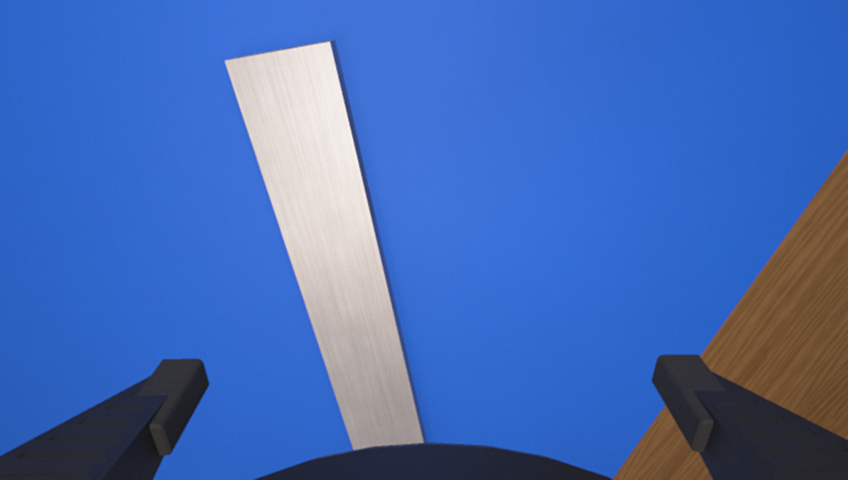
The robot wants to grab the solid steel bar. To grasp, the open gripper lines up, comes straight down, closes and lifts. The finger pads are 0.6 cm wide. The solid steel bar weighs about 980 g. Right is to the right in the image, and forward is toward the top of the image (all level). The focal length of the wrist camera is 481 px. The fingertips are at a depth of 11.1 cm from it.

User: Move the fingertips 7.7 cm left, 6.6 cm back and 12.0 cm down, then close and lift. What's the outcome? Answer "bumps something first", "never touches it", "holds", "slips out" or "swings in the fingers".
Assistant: bumps something first
